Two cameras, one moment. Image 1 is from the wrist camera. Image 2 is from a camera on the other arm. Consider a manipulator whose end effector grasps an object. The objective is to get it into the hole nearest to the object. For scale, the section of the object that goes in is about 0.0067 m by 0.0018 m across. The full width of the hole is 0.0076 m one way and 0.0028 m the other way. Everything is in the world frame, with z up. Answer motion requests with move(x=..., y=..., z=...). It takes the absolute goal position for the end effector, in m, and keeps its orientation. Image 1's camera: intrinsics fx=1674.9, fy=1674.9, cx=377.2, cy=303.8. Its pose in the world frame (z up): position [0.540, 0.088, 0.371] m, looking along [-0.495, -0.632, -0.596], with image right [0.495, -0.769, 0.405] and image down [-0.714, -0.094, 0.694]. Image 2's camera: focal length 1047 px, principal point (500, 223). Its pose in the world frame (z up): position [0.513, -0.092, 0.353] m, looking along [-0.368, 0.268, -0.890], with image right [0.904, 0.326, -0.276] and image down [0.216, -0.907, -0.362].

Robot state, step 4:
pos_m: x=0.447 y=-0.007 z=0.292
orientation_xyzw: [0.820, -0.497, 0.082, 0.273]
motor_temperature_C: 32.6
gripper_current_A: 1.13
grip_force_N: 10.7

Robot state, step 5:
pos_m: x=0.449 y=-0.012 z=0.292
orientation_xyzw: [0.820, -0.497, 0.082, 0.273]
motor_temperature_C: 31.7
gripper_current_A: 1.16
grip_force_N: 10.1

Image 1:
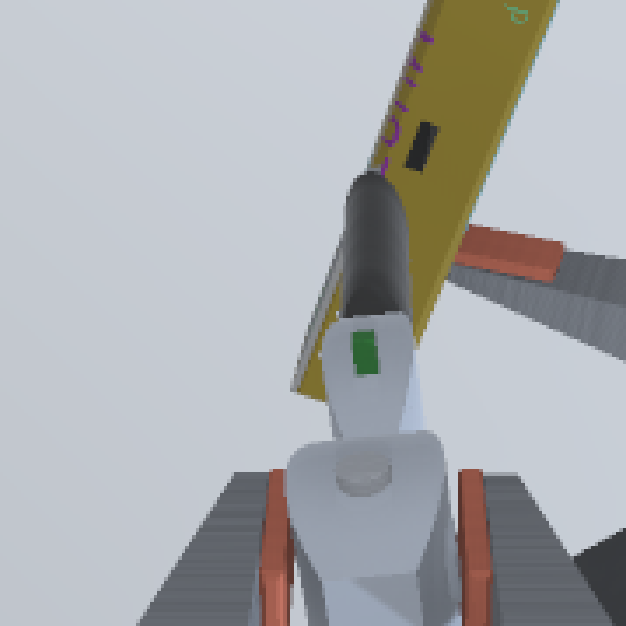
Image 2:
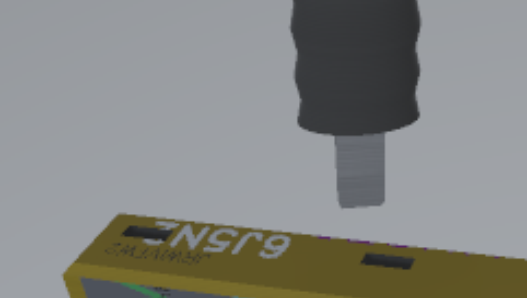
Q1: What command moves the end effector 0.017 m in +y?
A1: move(x=0.449, y=0.005, z=0.292)

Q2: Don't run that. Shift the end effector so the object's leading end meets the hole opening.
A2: move(x=0.455, y=-0.018, z=0.288)

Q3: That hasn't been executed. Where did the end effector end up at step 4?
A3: x=0.447 y=-0.007 z=0.292
